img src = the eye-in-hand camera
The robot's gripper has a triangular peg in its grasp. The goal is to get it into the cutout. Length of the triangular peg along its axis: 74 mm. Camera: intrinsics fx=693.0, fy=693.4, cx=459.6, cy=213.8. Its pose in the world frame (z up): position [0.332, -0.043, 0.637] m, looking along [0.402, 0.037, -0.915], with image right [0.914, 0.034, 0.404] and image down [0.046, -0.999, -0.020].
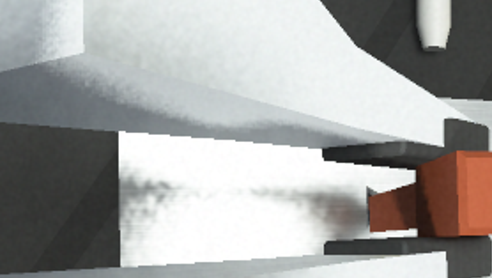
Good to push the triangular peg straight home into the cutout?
No. Tilt the triangular peg's tail end 5° away from the camera, pivoting on its leading end. Shift the triangular peg 2.0 mm up in the image and 2.2 mm away from the camera. Then push it straight in.
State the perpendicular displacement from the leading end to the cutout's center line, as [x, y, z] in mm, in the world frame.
[1.9, 2.2, 0.0]
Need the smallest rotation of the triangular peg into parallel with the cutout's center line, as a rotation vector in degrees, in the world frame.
[1, 5, 0]
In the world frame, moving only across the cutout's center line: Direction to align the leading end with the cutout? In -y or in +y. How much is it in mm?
2.2 mm +y
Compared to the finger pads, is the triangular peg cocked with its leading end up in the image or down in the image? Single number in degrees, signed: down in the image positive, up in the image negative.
1
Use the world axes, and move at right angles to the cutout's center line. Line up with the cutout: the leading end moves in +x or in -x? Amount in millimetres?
1.9 mm +x
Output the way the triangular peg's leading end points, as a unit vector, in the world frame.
[0.08, -0.02, -1.00]
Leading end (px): [379, 214]
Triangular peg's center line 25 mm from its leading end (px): [406, 209]
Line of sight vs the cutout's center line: 17°
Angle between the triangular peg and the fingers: 49°
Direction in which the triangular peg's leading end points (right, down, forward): [-0.33, 0.04, 0.94]
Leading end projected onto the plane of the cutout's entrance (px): [370, 215]
